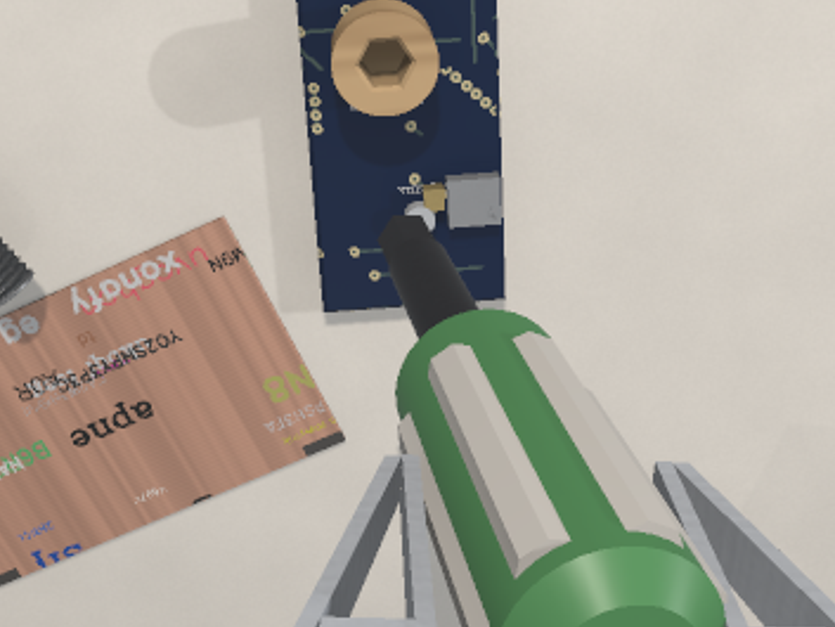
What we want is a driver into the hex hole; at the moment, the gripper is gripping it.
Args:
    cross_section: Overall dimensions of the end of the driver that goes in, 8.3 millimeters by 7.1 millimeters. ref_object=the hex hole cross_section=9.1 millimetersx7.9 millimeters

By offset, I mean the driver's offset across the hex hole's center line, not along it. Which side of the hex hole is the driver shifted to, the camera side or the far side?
The far side, 15.1 mm.
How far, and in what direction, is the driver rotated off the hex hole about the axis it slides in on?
6 degrees clockwise
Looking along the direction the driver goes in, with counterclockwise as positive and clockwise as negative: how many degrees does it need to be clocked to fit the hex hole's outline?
6°
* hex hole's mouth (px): (385, 64)
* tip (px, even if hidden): (405, 237)
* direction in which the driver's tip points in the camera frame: [-0.15, -0.33, 0.93]
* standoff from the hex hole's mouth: 39.0 mm
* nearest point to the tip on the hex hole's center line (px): (399, 136)
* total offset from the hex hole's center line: 15.2 mm
